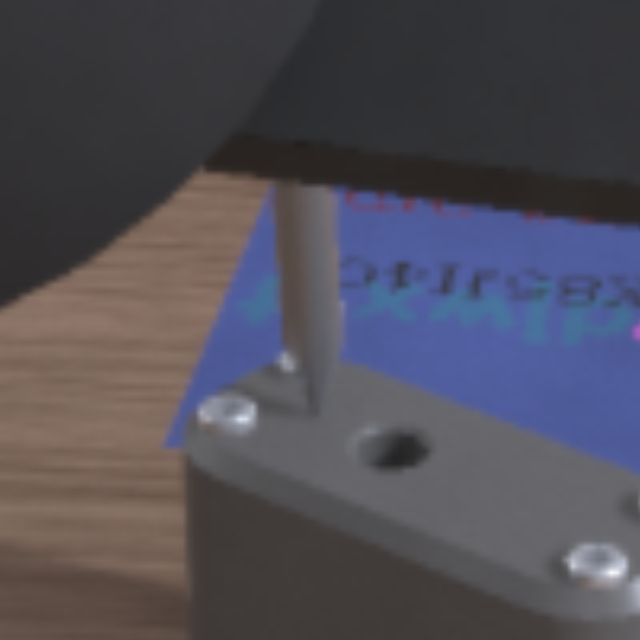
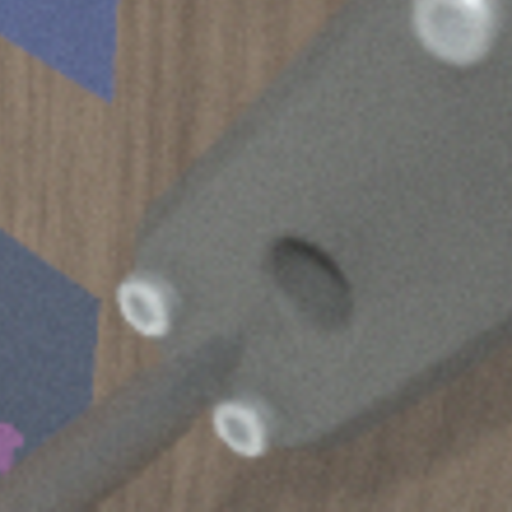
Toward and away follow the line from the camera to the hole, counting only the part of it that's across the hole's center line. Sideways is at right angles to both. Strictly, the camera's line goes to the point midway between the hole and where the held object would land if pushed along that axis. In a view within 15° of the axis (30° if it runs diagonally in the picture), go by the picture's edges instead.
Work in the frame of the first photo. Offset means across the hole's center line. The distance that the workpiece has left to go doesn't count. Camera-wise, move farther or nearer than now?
Nearer

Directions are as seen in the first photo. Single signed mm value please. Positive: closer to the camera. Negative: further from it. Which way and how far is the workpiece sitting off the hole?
-4.9

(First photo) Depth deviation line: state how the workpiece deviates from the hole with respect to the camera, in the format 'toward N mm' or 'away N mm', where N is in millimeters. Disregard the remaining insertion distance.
away 4.9 mm

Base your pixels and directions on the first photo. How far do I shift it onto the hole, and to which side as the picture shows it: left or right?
6.1 mm to the right

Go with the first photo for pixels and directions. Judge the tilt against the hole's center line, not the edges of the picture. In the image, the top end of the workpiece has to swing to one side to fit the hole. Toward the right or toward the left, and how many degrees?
Toward the right, 3°

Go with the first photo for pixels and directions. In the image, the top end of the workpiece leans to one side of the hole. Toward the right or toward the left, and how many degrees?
Toward the left, 3°

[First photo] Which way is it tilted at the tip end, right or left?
right
